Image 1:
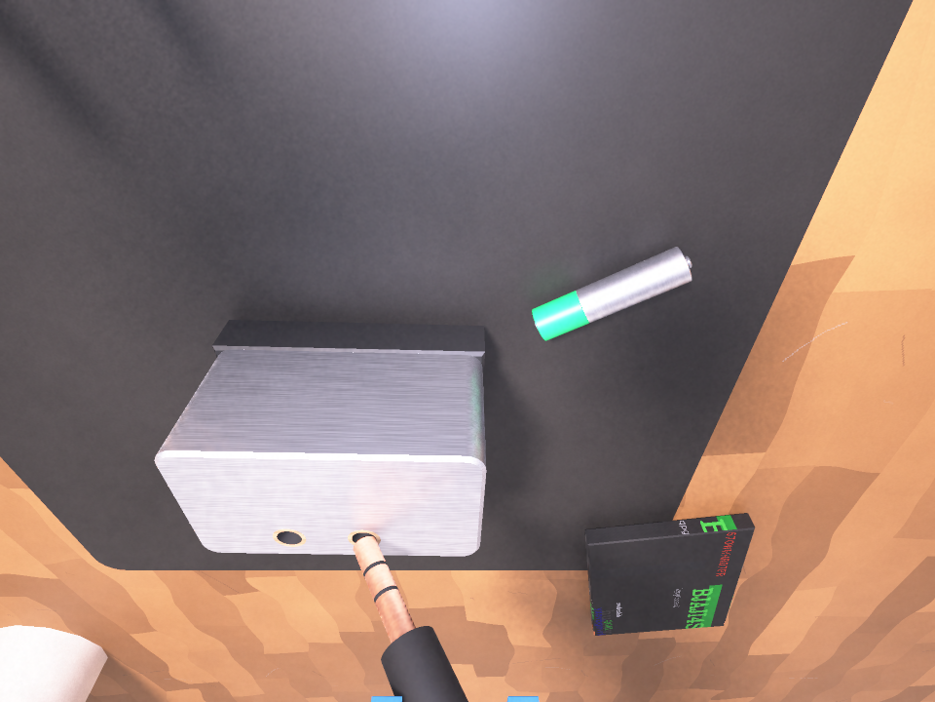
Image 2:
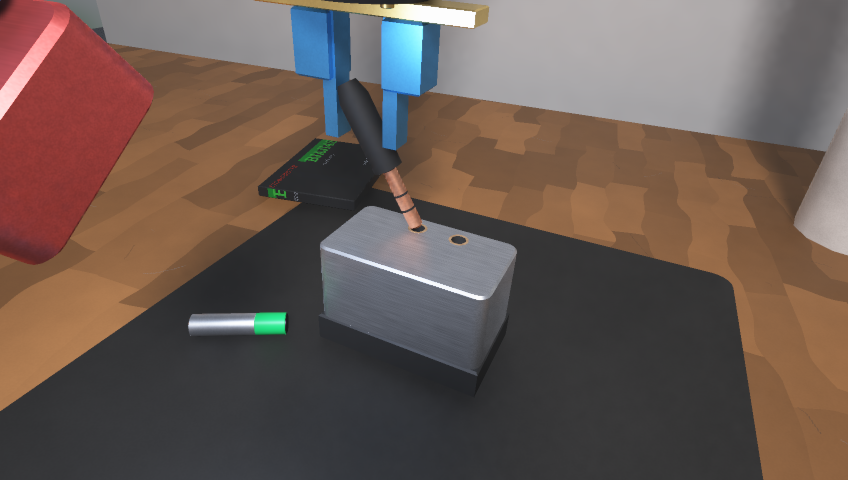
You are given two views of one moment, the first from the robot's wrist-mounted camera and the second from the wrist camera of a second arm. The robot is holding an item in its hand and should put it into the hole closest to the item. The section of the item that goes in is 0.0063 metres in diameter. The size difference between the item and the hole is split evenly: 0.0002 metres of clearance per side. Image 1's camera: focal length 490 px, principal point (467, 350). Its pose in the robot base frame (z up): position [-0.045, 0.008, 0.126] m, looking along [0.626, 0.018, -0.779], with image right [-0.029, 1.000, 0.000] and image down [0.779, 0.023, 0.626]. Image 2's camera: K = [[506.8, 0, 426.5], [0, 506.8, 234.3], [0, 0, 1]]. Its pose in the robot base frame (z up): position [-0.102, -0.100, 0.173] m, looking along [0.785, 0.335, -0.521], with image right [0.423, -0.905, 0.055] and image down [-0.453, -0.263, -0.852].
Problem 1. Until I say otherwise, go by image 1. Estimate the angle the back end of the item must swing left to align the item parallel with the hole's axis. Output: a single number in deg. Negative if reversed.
+28
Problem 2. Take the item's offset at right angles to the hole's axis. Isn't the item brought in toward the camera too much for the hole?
Yes
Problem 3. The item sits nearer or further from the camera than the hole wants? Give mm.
Nearer, 0.8 mm.
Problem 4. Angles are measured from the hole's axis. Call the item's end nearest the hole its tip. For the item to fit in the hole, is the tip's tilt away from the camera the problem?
Yes
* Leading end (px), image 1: (363, 541)
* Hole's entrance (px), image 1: (364, 539)
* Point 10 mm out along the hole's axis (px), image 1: (357, 574)
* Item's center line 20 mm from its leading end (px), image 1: (391, 607)
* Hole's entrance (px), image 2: (417, 228)
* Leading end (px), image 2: (416, 226)
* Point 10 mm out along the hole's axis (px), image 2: (418, 209)
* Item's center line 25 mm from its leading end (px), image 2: (393, 178)
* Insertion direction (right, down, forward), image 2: [-0.06, 0.85, 0.52]
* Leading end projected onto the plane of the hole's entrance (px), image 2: (416, 228)
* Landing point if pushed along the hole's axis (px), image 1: (364, 537)
